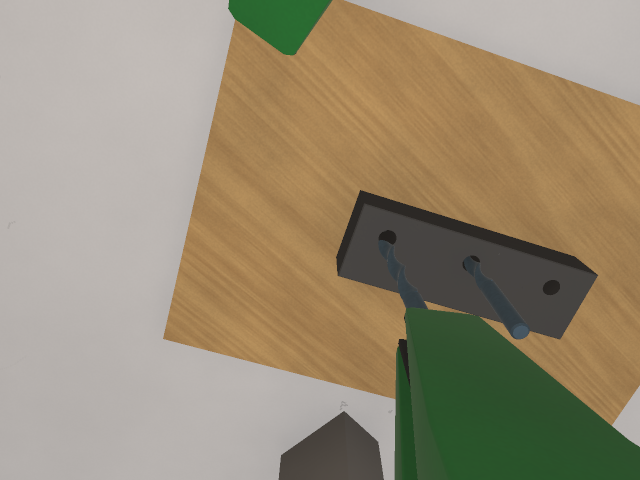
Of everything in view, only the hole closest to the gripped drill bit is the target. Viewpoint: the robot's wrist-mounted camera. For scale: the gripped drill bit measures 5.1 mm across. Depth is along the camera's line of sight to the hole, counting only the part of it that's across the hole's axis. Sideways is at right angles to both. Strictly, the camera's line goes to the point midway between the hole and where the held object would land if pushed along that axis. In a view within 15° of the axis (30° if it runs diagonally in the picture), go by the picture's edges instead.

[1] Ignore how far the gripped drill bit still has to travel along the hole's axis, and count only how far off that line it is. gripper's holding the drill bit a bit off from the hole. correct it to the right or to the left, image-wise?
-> to the right
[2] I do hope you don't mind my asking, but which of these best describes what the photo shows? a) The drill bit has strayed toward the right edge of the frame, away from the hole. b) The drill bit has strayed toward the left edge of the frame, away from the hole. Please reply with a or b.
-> b
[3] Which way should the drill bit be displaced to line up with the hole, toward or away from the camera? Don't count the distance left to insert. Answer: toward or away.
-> away
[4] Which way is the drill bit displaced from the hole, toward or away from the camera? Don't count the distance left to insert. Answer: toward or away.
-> toward
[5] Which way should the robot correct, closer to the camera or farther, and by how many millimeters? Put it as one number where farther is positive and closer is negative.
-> +1.1 mm
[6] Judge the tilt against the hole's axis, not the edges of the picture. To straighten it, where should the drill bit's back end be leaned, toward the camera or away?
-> It should be leaned toward the camera.
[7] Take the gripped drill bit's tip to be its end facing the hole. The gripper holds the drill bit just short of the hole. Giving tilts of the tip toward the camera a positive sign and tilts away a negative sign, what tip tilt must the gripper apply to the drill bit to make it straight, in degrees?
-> -7°
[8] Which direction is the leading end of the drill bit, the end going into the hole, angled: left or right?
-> left
